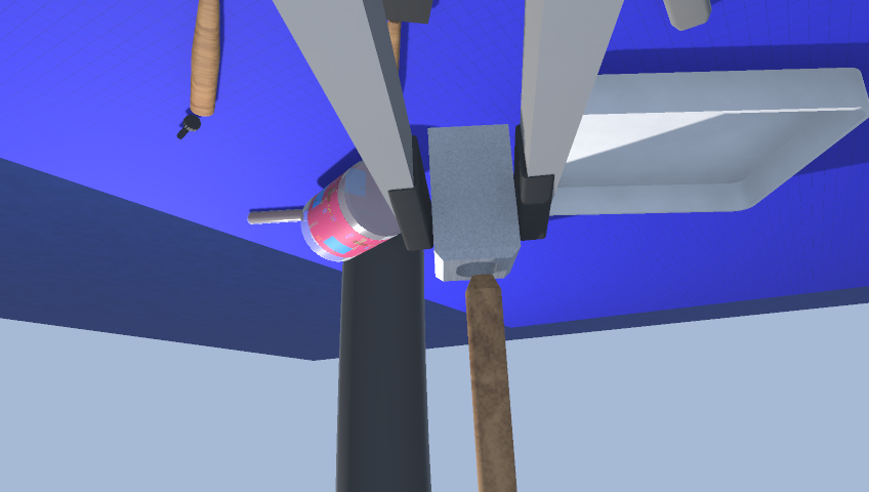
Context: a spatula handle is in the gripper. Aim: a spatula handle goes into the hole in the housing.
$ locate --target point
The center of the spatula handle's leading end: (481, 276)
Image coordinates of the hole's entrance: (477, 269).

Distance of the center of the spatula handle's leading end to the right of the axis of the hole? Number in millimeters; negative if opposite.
1

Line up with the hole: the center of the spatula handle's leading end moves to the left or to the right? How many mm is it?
left, 1 mm

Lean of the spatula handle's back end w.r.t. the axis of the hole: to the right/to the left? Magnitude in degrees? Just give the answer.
0°

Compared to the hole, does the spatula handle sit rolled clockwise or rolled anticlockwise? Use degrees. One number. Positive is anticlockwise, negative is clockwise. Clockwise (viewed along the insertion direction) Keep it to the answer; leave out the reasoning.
0

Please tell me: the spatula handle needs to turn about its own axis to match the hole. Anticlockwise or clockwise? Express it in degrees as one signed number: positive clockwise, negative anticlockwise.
0

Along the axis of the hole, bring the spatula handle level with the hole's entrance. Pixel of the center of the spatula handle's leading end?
(481, 271)

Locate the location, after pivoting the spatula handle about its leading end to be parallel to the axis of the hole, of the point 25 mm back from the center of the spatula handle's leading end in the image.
(489, 371)

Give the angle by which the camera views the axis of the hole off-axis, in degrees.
74°

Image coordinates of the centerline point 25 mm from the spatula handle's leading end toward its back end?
(488, 371)

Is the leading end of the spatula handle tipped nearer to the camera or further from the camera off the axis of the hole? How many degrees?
nearer, 7°

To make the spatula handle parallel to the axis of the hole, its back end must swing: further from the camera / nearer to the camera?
nearer

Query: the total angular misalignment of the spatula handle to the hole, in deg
8°
